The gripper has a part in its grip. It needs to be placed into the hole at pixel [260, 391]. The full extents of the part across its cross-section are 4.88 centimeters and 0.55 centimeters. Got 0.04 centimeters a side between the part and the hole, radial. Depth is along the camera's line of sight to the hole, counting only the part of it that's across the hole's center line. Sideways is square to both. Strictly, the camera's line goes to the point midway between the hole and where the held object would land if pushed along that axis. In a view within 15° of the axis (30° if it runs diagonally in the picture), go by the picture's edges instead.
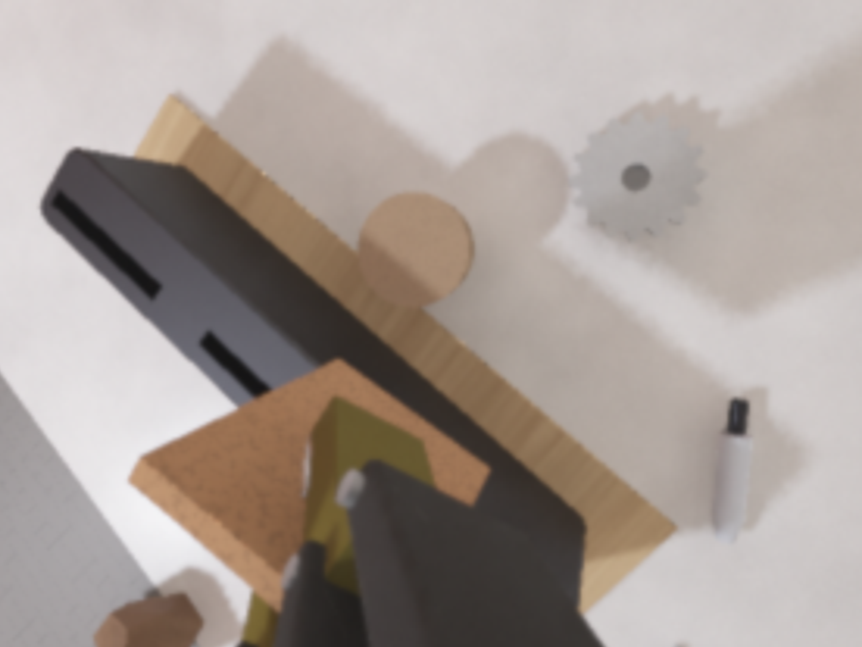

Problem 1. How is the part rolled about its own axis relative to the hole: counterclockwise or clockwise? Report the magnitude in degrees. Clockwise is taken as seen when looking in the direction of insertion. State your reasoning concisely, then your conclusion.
Across its tip, its midline runs from [334, 366] to [484, 476]
Matched to the hole, that would run from [339, 359] to [478, 483]
So it's rolled about 6° counterclockwise
=> counterclockwise, 6°

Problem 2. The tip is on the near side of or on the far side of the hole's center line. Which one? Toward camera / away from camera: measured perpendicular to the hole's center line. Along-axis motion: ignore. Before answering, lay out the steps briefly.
Tip at [407, 419], hole at [260, 391]
Gap along the axis ≈ 5.4 mm
Pushed straight in, it lands at [412, 415]
Its miss has a component of 119.4 px to the near side
Scale that way ≈ 3.18 px/mm
Offset = 119.4 / 3.18 = 37.5 mm
=> near side
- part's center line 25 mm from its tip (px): [378, 447]
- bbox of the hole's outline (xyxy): [197, 328, 327, 456]
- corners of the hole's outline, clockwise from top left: [208, 328], [327, 441], [315, 456], [197, 344]
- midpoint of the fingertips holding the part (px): [345, 469]
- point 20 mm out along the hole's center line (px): [225, 406]
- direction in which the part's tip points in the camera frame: [0.35, -0.12, 0.93]
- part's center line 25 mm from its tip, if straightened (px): [377, 446]
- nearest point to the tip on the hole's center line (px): [251, 395]
